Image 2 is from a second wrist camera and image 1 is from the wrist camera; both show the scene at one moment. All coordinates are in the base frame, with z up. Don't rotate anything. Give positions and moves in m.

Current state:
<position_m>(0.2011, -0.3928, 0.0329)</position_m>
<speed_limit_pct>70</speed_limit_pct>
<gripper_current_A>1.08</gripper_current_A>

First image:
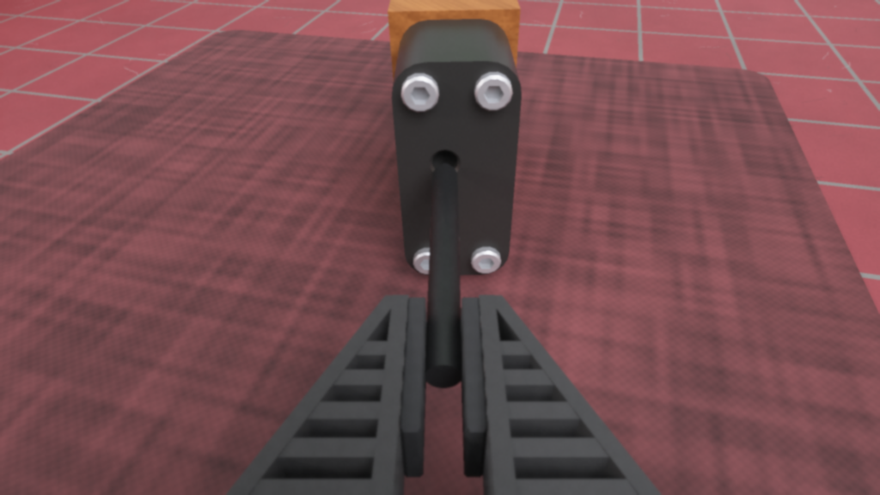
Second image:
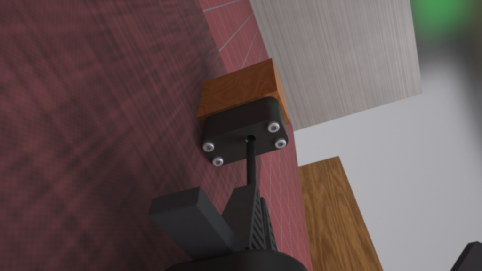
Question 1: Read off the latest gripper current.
1.08 A
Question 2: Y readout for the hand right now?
-0.3928
